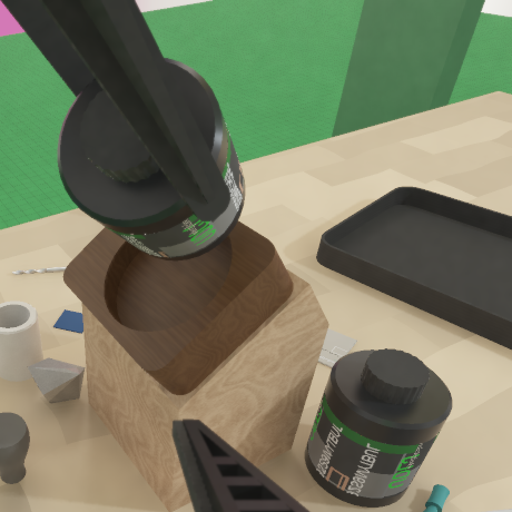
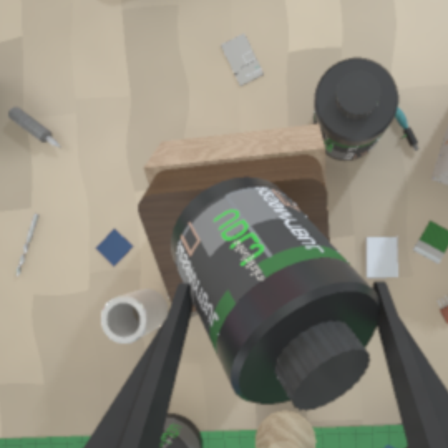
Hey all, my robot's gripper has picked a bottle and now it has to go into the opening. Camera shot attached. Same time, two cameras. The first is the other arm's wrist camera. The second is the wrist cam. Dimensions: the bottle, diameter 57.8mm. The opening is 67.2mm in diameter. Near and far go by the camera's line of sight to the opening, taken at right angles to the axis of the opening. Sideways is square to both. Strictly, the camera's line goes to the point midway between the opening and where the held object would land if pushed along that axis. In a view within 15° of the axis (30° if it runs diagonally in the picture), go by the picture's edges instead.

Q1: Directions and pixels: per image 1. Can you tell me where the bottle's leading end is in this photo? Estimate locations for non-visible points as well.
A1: (179, 198)
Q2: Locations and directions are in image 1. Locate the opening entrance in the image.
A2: (163, 269)
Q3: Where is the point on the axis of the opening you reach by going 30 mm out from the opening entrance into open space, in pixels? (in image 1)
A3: (134, 233)
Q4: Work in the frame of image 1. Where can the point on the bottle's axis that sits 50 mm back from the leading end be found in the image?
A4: (150, 161)
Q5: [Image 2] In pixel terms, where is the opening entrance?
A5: (252, 250)
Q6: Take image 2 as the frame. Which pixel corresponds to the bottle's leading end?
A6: (233, 232)
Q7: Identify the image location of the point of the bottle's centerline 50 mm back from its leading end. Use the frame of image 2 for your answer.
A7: (283, 307)
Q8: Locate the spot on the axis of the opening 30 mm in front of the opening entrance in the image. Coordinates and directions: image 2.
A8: (249, 287)
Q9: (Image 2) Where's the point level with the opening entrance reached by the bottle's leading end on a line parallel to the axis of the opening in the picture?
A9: (237, 208)
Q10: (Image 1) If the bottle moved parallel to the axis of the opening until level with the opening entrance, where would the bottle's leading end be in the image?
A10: (198, 226)
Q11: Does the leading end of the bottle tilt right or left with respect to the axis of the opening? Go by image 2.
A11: left
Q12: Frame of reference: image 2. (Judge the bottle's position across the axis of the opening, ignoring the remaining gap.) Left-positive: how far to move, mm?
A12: -10.7 mm
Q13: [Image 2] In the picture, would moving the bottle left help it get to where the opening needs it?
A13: No
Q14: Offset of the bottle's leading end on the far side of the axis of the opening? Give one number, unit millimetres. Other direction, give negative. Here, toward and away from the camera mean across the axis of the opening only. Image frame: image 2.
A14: -24.3
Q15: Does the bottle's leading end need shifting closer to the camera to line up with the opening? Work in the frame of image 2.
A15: no
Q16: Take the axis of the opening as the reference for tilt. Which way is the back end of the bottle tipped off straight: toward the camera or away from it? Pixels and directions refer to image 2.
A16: The back end is tipped away from the camera.
